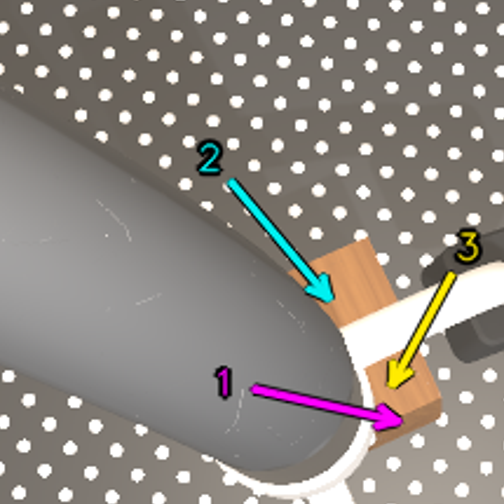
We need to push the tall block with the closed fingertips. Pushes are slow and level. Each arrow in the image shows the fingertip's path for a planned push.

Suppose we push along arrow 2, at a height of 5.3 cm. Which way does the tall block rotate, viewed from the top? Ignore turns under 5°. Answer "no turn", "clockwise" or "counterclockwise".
no turn
